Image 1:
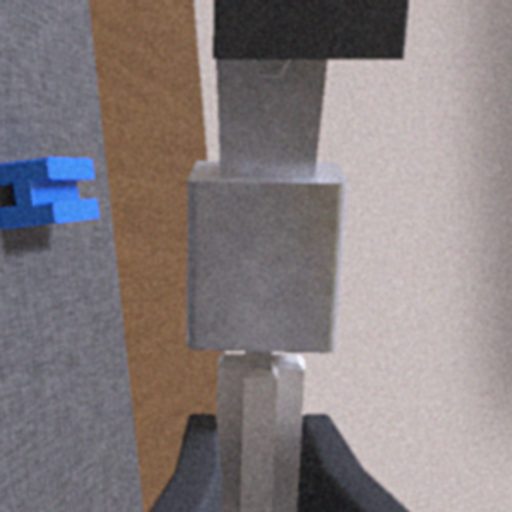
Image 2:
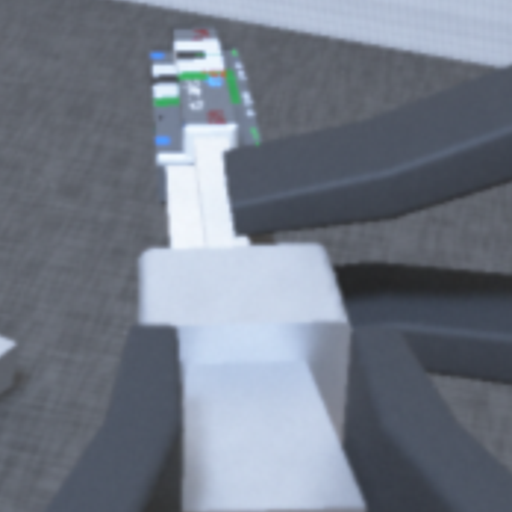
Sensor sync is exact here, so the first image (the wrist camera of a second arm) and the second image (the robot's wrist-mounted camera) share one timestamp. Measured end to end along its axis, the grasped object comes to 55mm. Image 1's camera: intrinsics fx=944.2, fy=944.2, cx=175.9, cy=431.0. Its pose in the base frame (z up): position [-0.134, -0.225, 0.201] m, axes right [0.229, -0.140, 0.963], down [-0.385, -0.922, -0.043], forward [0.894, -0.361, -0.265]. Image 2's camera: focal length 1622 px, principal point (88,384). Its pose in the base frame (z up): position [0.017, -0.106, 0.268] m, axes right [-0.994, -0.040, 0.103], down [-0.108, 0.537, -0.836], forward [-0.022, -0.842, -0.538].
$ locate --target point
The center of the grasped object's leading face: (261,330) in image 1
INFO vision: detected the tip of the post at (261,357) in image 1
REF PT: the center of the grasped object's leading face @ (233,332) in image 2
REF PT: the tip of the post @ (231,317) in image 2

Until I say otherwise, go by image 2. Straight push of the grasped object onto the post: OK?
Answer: Yes. It's lined up and straight, so slide it straight on.
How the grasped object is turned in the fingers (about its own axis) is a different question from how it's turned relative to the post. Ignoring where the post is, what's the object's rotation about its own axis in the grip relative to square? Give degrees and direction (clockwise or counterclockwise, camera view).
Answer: 3° counterclockwise
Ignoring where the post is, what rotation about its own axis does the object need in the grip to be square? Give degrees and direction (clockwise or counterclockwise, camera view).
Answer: 3° clockwise
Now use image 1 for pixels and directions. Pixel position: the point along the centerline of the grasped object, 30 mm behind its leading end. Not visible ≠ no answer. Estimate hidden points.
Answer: (268,113)
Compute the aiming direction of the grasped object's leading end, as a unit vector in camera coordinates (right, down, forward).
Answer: [0.00, 0.92, 0.39]
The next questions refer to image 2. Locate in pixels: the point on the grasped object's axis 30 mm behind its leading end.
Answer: (251,454)
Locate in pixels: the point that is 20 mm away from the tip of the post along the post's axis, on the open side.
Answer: (242,390)
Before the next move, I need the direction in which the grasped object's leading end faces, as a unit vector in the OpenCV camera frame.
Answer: [0.03, -0.41, 0.91]
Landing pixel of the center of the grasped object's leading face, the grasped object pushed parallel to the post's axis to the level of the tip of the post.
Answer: (231,318)
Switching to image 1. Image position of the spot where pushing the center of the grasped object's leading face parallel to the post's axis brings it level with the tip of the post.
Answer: (260,357)
